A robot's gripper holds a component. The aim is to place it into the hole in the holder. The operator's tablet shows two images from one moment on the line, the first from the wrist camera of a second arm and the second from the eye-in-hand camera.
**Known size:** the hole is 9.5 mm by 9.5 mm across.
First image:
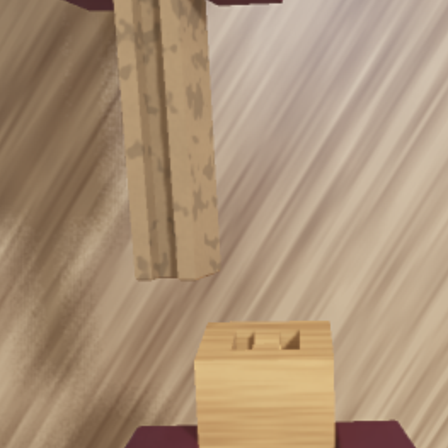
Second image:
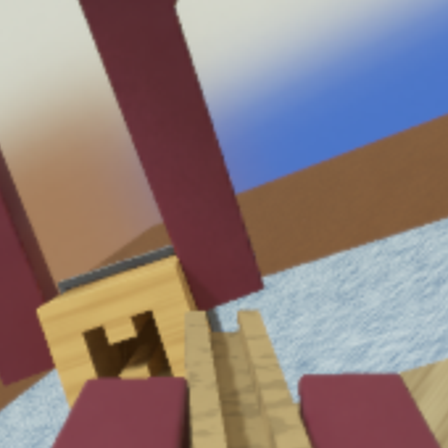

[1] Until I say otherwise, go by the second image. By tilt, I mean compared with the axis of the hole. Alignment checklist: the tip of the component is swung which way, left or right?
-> left
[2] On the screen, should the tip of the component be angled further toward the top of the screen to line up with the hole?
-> No
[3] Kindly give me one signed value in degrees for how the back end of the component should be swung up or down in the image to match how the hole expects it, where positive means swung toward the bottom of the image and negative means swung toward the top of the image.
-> -4.8°
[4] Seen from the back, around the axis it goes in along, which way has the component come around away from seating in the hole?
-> Clockwise
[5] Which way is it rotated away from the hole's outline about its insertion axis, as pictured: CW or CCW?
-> CW
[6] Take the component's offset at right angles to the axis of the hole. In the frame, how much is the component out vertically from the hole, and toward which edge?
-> 2.1 mm, toward the top edge
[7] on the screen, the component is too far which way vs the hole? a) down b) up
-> b
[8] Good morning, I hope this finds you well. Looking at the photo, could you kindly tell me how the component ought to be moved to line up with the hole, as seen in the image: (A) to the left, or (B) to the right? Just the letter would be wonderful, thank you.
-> A
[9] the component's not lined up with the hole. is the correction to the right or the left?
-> to the left
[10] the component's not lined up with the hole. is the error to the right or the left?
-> to the right
